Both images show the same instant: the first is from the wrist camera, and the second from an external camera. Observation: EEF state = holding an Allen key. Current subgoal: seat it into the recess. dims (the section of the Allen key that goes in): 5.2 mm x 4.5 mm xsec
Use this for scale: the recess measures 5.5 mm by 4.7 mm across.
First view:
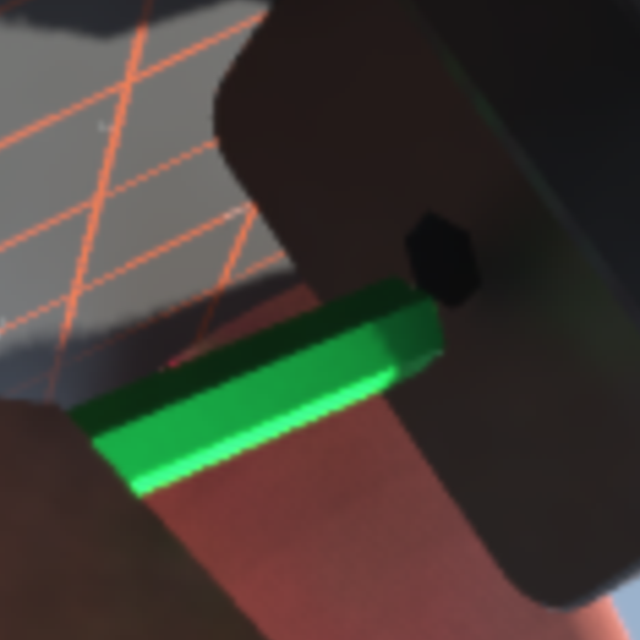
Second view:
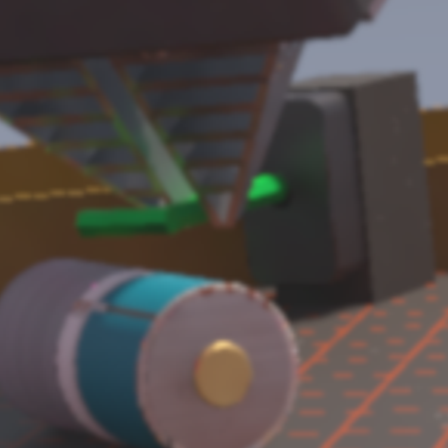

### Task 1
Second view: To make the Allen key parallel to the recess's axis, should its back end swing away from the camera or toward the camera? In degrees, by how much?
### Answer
0°
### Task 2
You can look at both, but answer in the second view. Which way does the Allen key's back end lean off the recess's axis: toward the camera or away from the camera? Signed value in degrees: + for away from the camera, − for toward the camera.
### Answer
0
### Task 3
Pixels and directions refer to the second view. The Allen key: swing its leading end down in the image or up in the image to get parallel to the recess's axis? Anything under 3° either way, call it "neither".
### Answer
neither
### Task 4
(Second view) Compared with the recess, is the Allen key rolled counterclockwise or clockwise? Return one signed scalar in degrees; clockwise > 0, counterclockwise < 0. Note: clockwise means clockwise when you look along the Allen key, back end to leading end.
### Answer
-1
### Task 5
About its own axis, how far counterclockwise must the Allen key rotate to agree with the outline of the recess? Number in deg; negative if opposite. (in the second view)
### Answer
-1
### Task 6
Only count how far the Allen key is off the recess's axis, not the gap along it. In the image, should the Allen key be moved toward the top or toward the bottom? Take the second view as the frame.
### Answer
Bottom
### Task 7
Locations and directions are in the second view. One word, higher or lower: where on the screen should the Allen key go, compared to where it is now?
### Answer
lower
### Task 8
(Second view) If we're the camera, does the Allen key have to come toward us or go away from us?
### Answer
away from us
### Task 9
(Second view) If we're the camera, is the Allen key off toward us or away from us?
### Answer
toward us
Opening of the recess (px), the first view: [441, 260]
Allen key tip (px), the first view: [412, 321]
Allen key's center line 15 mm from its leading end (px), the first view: [180, 419]
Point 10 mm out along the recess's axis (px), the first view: [293, 321]
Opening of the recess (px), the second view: [280, 196]
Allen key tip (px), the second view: [276, 187]
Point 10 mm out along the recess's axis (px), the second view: [254, 203]
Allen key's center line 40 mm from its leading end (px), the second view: [169, 217]
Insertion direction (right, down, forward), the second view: [0.63, -0.11, 0.77]
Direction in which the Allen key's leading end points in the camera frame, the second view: [0.63, -0.11, 0.77]
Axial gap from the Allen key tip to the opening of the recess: 3 mm
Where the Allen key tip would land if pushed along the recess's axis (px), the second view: [284, 185]
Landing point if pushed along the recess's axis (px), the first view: [454, 303]
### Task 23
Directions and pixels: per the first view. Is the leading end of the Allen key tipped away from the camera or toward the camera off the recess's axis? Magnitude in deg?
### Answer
0°
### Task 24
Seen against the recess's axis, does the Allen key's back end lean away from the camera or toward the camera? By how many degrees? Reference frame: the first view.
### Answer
0°
